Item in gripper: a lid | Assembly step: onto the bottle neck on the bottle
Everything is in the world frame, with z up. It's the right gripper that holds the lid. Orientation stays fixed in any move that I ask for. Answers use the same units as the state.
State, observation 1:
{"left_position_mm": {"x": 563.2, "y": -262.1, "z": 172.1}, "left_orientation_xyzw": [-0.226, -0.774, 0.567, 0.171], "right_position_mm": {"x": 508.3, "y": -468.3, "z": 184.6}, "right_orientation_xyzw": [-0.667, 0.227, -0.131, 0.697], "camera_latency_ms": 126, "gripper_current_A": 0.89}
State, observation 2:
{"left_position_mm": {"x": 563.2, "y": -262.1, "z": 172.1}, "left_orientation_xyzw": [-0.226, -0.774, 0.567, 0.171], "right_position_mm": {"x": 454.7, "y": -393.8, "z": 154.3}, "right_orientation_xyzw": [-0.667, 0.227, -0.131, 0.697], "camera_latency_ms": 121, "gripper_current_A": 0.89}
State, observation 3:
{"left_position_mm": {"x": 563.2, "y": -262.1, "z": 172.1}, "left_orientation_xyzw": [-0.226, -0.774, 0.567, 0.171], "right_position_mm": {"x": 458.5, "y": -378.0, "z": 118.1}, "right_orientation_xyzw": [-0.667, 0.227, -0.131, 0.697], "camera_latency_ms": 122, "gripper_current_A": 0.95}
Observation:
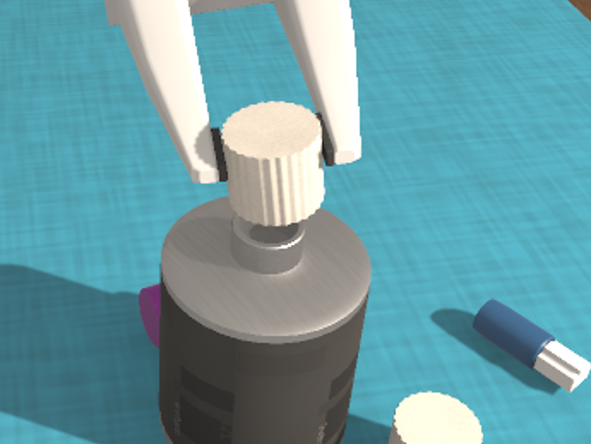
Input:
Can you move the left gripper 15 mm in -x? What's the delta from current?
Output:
{"x": -15.0, "y": 0.0, "z": 0.0}

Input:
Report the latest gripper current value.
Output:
0.95 A

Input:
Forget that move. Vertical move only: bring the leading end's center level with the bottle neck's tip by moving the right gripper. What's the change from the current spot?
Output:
{"x": 0.0, "y": 0.0, "z": -15.8}
